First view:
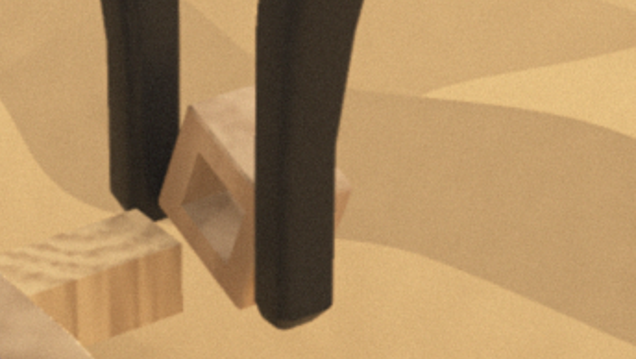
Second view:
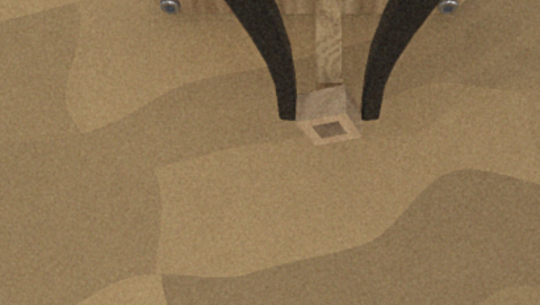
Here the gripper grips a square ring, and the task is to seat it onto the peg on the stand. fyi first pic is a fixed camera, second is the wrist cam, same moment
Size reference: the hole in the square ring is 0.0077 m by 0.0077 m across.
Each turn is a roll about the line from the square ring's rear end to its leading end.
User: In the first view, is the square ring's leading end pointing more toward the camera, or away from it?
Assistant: Toward
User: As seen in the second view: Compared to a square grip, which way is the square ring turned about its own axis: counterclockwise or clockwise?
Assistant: Counterclockwise
